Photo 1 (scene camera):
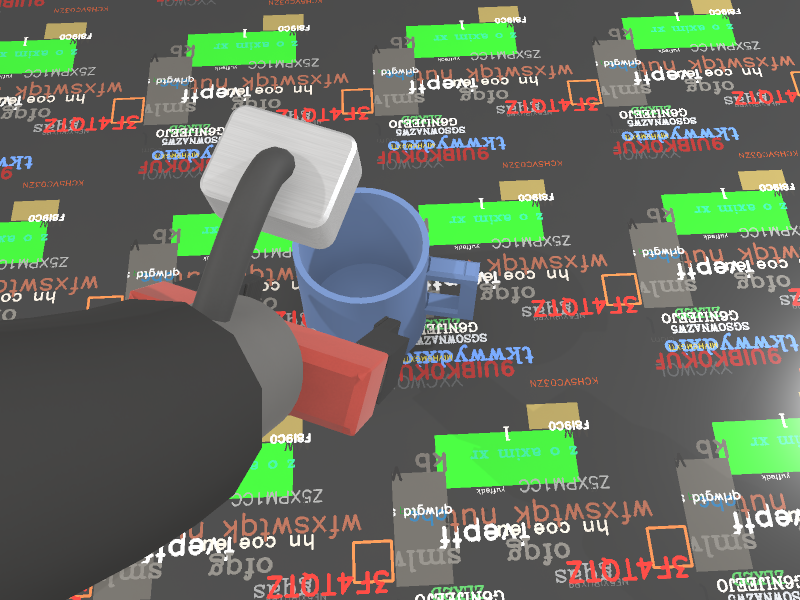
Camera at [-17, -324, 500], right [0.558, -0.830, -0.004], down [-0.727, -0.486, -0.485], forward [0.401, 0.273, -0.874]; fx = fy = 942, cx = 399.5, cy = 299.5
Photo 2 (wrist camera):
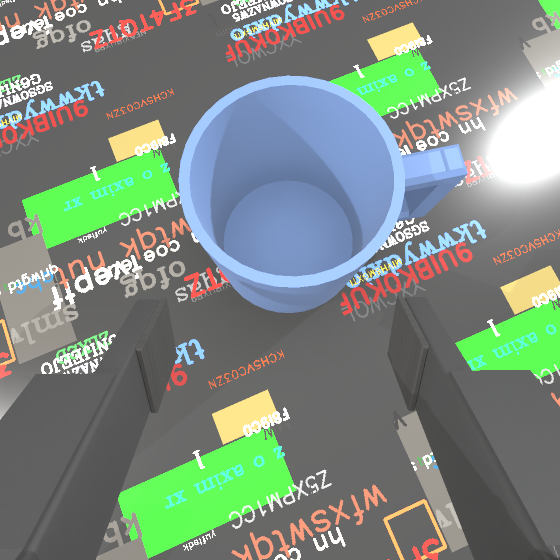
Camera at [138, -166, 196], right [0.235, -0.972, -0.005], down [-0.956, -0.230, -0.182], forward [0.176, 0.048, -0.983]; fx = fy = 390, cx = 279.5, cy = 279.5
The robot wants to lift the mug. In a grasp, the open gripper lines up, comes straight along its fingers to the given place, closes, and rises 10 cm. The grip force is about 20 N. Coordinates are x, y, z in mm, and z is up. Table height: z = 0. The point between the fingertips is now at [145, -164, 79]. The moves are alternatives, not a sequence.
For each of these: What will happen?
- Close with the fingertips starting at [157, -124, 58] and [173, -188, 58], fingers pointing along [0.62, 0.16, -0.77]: A finger hits the mug on the way in.
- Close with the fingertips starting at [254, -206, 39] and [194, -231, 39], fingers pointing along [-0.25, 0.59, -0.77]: It's held firmly, and lifts cleanly.
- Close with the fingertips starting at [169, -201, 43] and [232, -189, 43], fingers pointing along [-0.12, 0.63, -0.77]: It's held firmly, and lifts cleanly.
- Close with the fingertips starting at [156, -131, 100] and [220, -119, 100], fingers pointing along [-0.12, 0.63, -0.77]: The fingers miss it, and close on air.
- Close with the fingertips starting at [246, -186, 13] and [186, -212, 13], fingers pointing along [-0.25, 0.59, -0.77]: It's held firmly, and lifts cleanly.
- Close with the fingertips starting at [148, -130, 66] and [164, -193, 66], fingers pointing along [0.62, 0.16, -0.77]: It slips out as the fingers close.
